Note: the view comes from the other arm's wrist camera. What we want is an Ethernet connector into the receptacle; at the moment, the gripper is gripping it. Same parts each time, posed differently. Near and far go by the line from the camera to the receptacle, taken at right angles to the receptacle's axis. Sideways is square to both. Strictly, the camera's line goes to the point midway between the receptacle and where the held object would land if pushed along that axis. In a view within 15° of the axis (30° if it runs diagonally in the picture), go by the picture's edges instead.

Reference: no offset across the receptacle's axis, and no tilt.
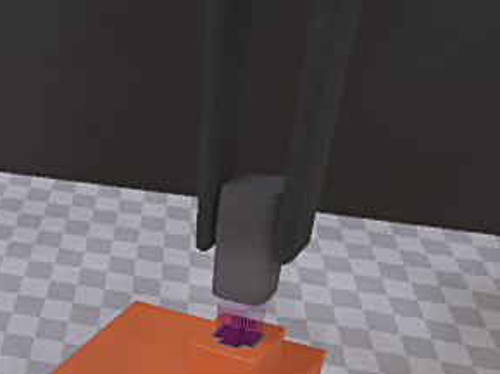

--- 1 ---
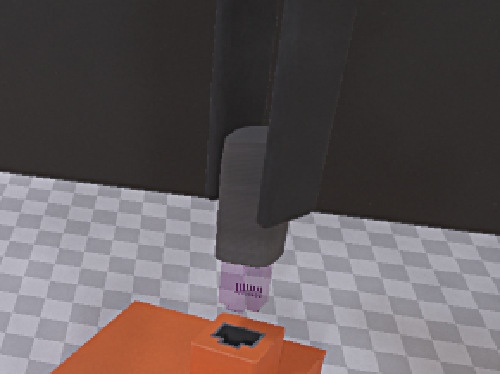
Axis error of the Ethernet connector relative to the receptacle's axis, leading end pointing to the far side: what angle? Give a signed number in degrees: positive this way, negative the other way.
0
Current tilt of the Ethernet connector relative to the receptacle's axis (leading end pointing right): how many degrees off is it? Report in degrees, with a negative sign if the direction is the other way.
0

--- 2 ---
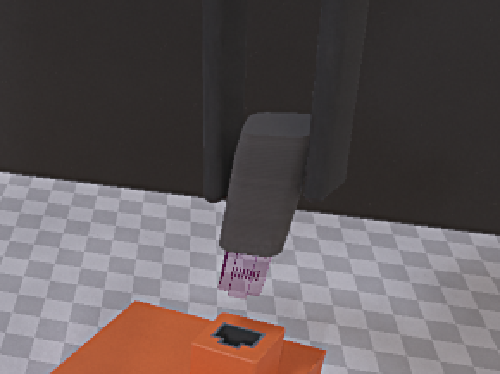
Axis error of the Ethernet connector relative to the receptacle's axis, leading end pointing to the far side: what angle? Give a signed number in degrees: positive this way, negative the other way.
8
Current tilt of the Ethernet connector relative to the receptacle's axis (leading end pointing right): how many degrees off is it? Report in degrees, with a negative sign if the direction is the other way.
-5

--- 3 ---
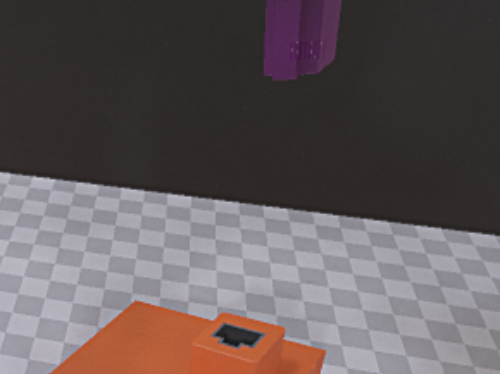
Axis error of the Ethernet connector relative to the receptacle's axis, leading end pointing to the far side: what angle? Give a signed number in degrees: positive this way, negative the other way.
6
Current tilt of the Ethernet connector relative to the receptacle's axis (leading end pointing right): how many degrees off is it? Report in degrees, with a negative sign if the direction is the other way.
5

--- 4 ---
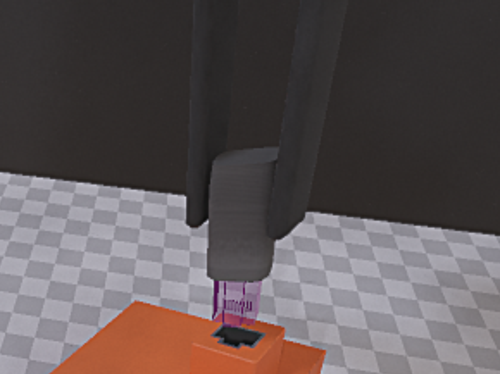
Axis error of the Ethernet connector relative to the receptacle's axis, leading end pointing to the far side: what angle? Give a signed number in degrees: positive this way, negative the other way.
-2
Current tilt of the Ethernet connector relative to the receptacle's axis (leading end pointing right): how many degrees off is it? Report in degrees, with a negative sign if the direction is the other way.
2

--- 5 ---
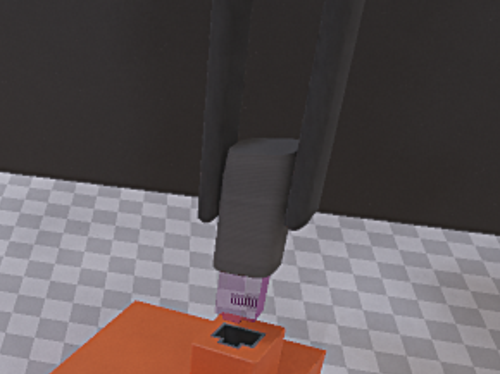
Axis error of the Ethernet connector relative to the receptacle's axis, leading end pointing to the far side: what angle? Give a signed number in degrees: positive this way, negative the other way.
-1
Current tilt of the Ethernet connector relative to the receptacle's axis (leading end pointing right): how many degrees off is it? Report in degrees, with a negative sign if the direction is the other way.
-2

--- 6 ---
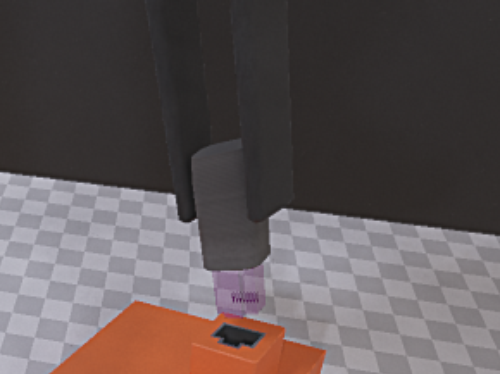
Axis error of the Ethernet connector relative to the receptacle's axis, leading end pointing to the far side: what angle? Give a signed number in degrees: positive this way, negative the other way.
-6
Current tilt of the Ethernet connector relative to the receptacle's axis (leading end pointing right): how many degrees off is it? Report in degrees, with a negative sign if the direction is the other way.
11

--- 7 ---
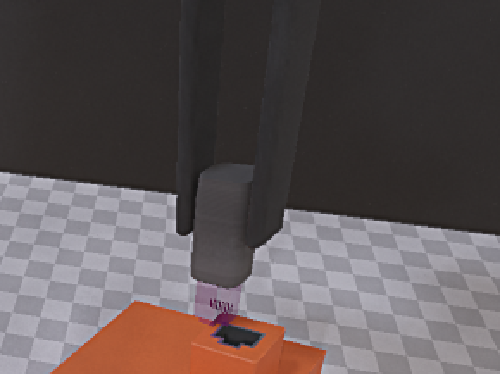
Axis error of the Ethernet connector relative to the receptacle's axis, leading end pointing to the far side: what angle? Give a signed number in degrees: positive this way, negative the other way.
1
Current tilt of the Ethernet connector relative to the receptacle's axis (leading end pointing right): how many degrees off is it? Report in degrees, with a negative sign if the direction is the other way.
-2
